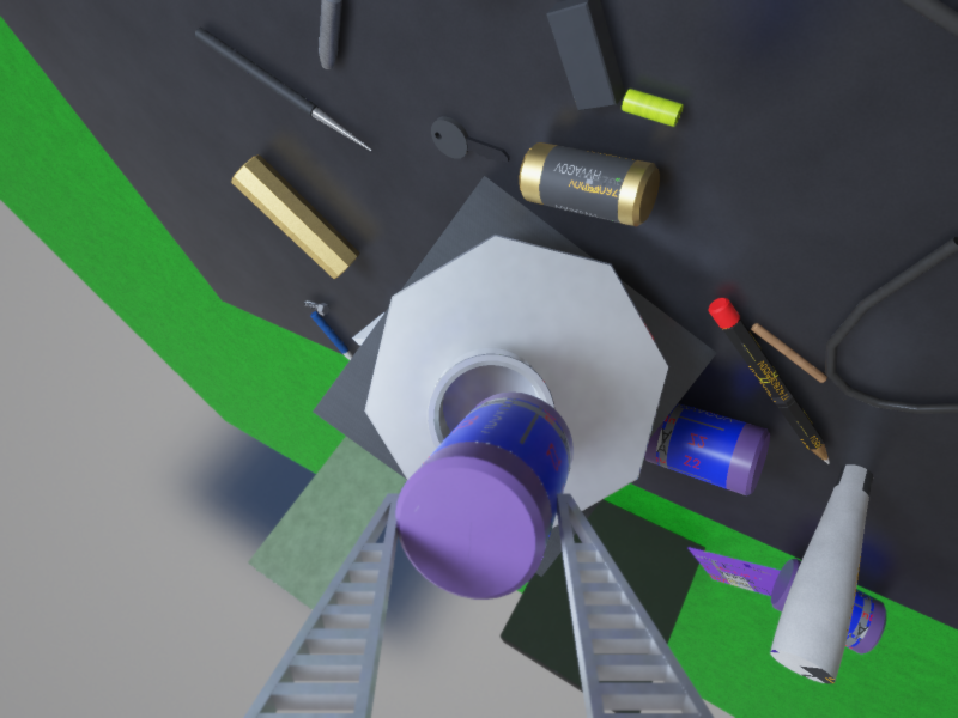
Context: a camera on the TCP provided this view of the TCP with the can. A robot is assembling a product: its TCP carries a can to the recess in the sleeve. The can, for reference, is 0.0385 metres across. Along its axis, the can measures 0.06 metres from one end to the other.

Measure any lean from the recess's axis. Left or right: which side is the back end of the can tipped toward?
Left

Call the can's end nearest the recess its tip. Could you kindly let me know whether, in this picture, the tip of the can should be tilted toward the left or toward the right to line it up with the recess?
The tip should be tilted toward the left.

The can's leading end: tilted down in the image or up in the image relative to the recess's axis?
up

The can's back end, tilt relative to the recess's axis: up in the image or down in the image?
down

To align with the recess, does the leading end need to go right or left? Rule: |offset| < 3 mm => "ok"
left

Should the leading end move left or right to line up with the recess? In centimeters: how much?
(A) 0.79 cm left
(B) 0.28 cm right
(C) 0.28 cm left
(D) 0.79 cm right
A
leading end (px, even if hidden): x=517, y=444
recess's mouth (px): x=491, y=418
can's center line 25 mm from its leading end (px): x=499, y=474
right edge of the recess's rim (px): x=544, y=418
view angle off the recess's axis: 11 deg
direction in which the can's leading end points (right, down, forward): [0.27, -0.22, 0.94]
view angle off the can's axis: 24 deg
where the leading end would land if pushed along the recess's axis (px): x=510, y=419
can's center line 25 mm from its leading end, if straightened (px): x=522, y=464
